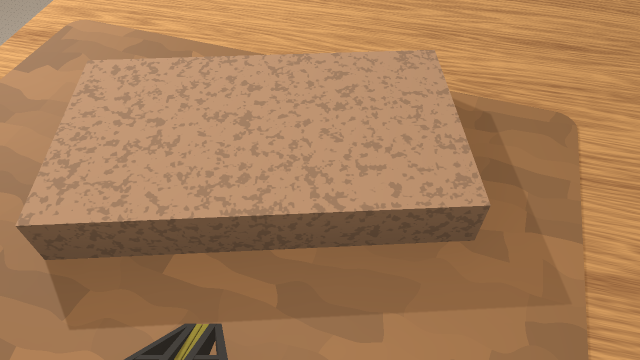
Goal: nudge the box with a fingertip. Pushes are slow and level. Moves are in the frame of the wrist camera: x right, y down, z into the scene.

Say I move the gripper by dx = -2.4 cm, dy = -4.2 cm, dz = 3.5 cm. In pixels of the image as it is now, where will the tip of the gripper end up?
(163, 194)

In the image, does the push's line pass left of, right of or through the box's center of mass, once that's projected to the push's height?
Left of it

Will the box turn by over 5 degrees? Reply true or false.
true
